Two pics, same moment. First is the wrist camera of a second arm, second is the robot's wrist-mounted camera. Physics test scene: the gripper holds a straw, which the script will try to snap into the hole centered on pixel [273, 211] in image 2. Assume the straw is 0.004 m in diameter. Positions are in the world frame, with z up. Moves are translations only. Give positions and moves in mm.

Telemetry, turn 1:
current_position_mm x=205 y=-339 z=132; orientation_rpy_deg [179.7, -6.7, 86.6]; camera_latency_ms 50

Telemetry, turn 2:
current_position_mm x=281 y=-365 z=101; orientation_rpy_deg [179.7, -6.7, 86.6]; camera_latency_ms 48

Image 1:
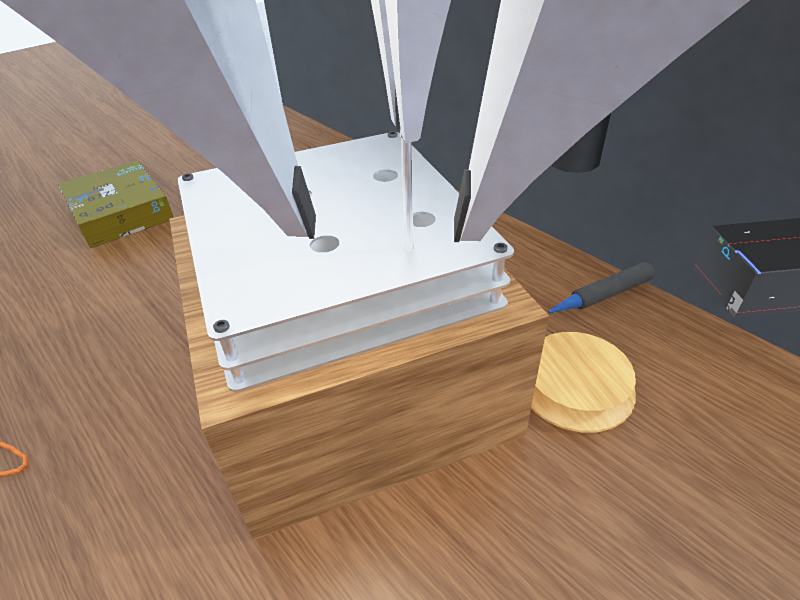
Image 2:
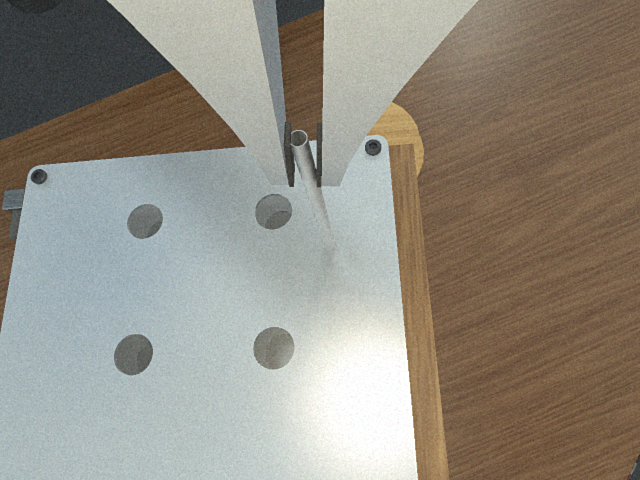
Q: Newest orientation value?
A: [179.7, -6.7, 86.6]

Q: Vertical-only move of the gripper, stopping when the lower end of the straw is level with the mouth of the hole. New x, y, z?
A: x=281 y=-365 z=101

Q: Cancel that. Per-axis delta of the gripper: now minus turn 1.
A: x=76 y=-26 z=-31

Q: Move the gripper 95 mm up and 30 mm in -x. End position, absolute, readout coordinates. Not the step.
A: x=251 y=-365 z=196
